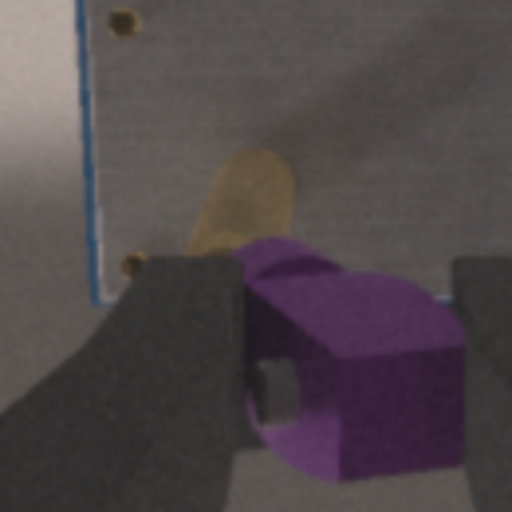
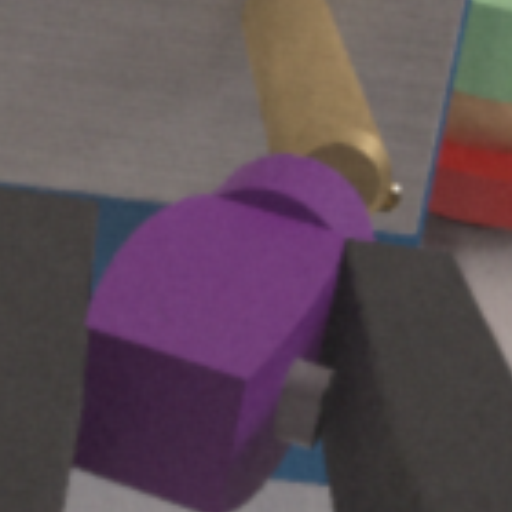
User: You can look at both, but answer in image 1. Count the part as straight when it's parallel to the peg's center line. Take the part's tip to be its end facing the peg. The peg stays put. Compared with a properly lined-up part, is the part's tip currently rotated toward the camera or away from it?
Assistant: The tip is rotated 6° away from the camera.
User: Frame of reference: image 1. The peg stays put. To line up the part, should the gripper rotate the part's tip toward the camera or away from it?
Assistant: Rotate the tip 6° toward the camera.
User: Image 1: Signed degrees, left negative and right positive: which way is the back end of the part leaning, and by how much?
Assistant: +21°
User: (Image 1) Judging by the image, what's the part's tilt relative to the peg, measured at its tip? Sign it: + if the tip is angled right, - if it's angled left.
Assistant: -21°
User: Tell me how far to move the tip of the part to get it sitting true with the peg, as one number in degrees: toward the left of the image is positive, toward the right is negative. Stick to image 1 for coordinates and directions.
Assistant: -21°
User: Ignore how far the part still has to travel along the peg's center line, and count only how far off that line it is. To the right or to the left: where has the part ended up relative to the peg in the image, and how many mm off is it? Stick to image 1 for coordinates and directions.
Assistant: To the right, 5 mm
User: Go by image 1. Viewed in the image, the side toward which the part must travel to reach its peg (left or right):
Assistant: Left
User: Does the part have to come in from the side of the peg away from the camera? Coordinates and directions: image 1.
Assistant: No
